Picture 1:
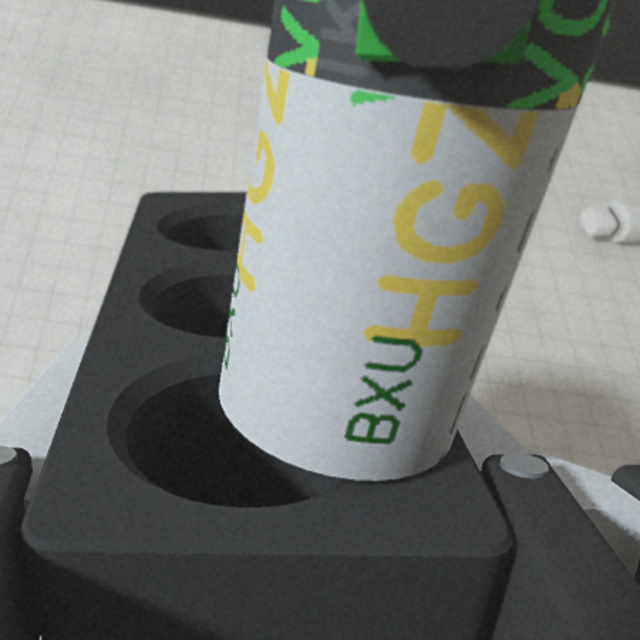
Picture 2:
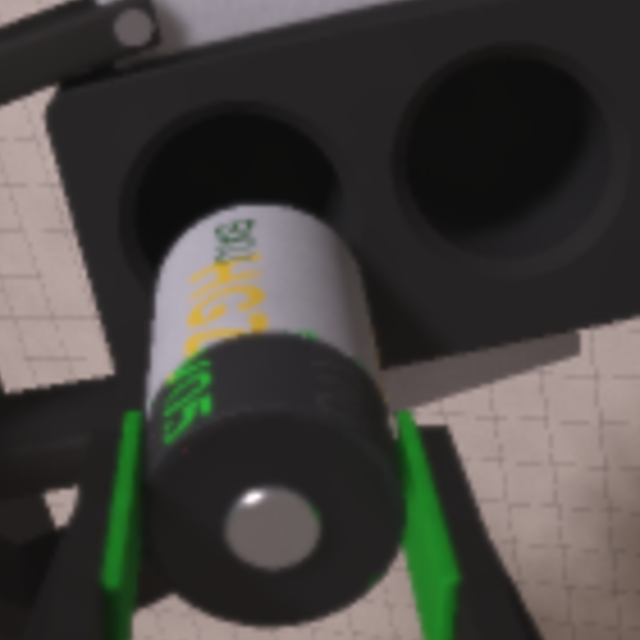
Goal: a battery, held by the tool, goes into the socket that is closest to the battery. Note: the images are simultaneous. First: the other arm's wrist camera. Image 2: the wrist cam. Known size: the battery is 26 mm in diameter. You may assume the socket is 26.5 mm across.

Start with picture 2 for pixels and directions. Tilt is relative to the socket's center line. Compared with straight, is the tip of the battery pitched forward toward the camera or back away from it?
The tip is pitched forward toward the camera.
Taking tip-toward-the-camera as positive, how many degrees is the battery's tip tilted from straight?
7 degrees
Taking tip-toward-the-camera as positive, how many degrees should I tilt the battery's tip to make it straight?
-7 degrees
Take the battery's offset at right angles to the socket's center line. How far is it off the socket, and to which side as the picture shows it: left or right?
1.9 mm to the right
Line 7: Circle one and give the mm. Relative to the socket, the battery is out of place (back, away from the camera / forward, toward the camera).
Back, away from the camera, 10.1 mm
